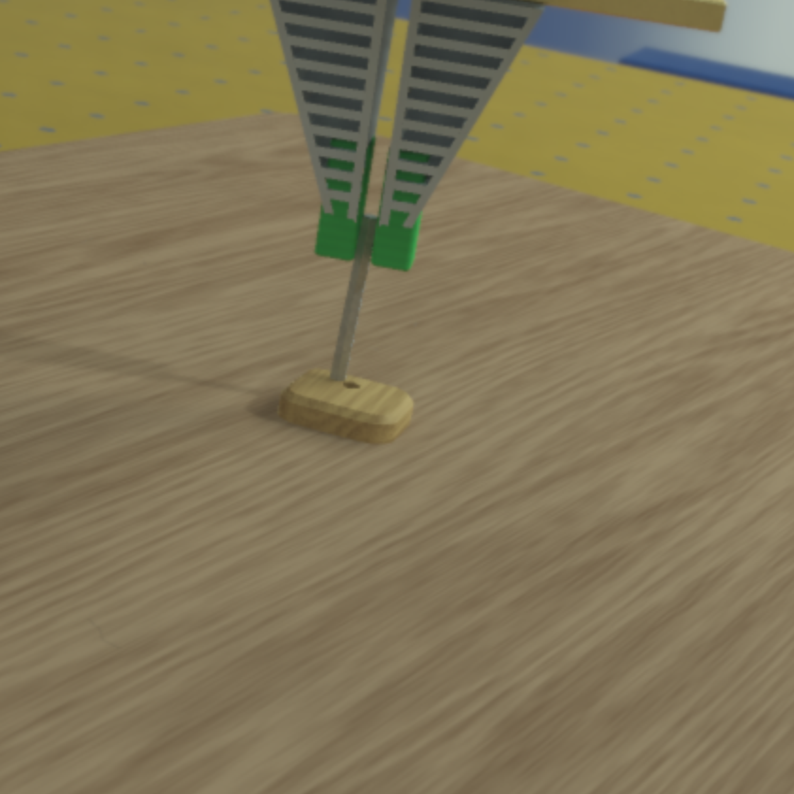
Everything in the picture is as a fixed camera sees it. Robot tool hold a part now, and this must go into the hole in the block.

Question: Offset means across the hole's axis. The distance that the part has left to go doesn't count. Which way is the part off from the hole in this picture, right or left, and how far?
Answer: Left, 3 mm

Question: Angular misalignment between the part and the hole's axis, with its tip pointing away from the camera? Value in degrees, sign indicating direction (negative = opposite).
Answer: -0.3

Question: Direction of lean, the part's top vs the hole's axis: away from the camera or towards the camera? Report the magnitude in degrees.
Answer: away, 0.3°

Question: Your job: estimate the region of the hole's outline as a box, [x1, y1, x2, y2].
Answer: [340, 381, 360, 388]

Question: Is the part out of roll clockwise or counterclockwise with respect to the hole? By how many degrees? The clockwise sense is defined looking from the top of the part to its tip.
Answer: Can't tell exactly from this view: somewhere between 26.0° clockwise and 24.0° counterclockwise. I'd look again from closer, or from another side.

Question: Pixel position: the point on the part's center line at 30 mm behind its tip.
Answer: [364, 246]

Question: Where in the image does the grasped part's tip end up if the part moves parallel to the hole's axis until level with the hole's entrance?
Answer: [337, 379]

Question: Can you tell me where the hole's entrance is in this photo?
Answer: [350, 385]

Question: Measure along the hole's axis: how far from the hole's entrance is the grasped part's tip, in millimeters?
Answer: 0 mm

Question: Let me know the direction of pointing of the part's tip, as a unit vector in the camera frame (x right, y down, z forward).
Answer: [-0.18, 0.94, 0.30]

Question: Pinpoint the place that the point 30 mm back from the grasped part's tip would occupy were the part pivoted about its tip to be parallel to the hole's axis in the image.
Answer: [359, 245]

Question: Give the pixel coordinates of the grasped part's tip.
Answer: [337, 378]
